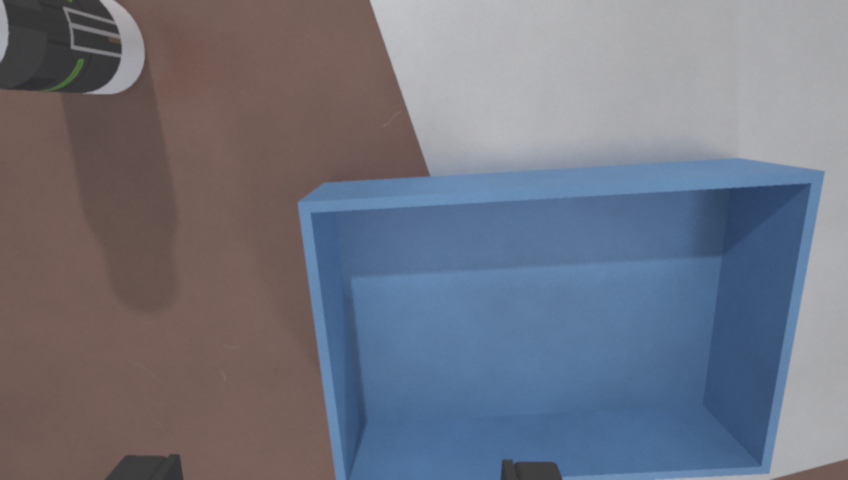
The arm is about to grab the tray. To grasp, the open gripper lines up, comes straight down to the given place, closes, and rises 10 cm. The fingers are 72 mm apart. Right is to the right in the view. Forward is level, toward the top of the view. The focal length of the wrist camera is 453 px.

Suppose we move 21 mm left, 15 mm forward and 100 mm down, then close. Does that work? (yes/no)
yes

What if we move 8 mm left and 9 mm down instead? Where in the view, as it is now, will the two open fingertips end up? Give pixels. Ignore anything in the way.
[169, 448] and [460, 452]

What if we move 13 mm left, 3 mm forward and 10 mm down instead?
[151, 433] and [442, 437]
